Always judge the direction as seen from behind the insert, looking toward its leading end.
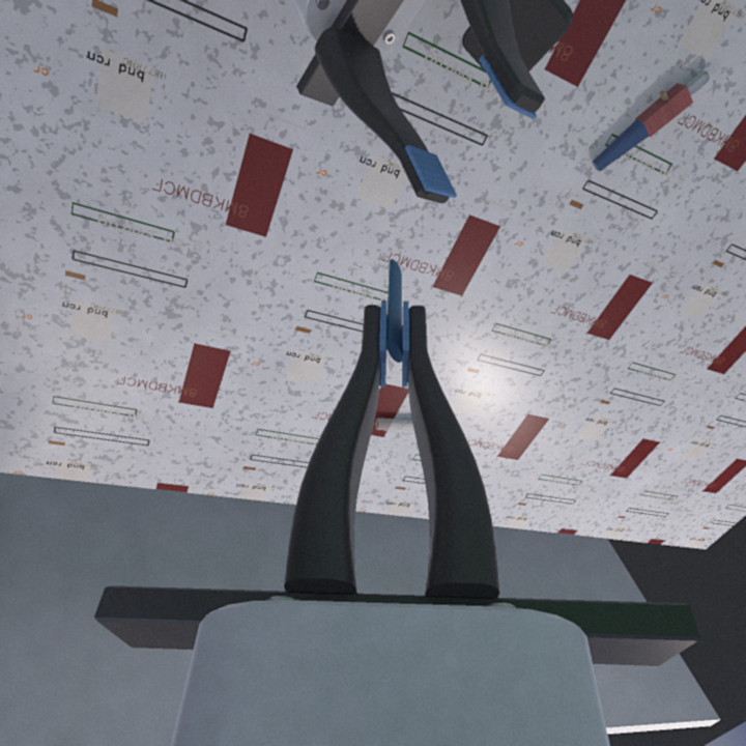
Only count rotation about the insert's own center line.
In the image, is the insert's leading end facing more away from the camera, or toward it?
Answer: Away

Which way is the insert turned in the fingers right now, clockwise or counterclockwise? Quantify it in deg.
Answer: Counterclockwise, 23.8°
